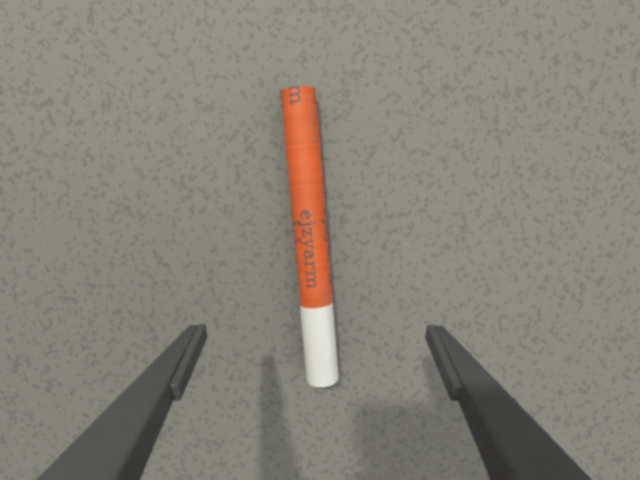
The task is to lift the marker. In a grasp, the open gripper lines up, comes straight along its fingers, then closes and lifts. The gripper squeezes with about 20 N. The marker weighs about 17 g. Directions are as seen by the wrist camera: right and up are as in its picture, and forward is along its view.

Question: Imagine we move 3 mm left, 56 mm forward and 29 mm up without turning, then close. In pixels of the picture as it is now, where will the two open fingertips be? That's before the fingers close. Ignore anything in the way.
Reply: (235, 243) and (386, 244)

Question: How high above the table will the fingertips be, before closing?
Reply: 5 mm

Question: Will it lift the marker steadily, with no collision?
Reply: Yes

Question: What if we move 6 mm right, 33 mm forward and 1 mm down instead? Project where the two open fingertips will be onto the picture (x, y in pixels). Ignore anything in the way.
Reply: (245, 314) and (418, 314)

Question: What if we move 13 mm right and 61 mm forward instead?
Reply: (270, 300) and (417, 301)
